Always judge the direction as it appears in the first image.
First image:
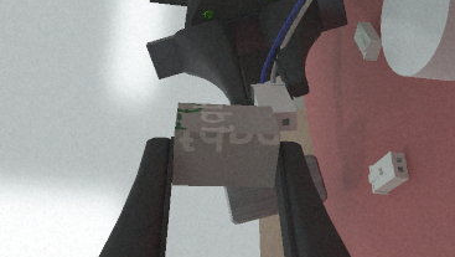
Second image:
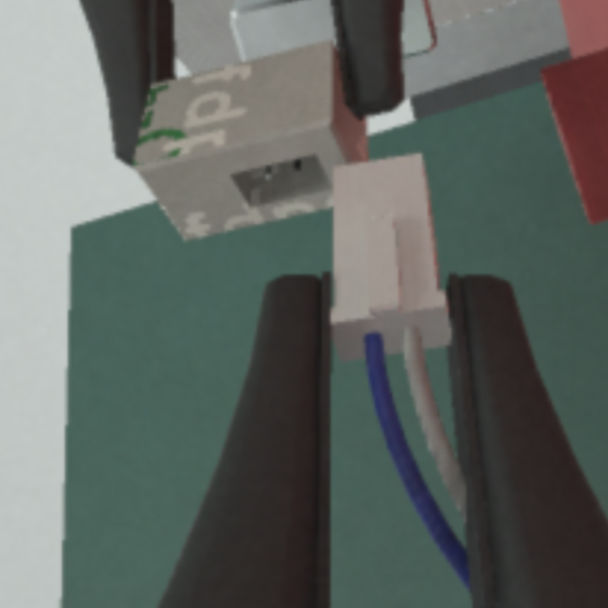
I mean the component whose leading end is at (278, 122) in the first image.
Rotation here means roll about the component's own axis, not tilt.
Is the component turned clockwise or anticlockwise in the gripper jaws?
Clockwise
